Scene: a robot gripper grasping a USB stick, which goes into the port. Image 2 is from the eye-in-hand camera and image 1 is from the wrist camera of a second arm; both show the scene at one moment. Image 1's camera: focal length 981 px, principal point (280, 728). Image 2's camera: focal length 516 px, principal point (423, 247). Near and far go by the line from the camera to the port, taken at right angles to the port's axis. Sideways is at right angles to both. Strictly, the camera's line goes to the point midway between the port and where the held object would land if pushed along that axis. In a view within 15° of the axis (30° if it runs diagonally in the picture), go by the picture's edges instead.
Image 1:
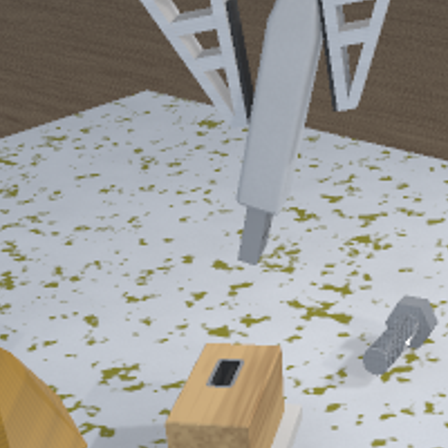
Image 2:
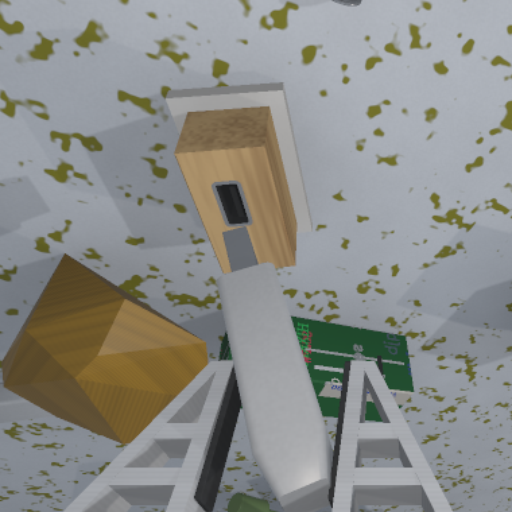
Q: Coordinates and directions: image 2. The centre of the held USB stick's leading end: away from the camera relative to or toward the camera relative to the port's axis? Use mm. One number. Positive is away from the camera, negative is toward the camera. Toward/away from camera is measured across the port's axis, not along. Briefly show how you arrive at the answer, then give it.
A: Image 2: tip at (241, 250), port at (232, 204)
Image 1: tip at (252, 252), port at (225, 372)
Let g be the gap along the axis, d the offset away from image 2's camera, and s the offset to the right in image 2
s ≈ 3.3 mm
In image 2 it looks 8.7 mm out along the axis: 0.65 g + 0.76 d - 0.01 s = 8.7
In image 1 it looks 25.4 mm out along the axis: 0.89 g - 0.37 d - 0.27 s = 25.4
Solving: g = 25.3 mm, d = -10.2 mm
So: -10.2
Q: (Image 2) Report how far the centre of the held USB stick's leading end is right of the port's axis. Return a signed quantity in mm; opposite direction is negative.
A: +3.3
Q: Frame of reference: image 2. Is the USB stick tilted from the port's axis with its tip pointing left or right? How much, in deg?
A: Left, 14°
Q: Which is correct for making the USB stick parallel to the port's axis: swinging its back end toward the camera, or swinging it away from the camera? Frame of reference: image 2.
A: Away
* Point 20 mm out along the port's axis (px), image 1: (217, 290)
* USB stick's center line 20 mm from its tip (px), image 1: (270, 160)
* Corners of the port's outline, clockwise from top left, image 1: (221, 360), (240, 361), (229, 386), (209, 385)
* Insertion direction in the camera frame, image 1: [0.05, 0.68, 0.73]
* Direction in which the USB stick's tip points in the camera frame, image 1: [-0.22, 0.63, 0.75]
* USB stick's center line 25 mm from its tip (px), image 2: (267, 347)
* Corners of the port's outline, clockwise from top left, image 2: (215, 185), (236, 183), (249, 222), (229, 224)
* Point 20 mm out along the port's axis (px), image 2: (222, 264)
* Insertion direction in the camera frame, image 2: [-0.15, -0.70, 0.70]
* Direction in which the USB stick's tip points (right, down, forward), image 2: [-0.40, -0.65, 0.65]
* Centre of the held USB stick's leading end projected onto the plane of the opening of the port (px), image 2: (252, 174)
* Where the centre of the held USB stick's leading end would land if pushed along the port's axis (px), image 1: (259, 357)
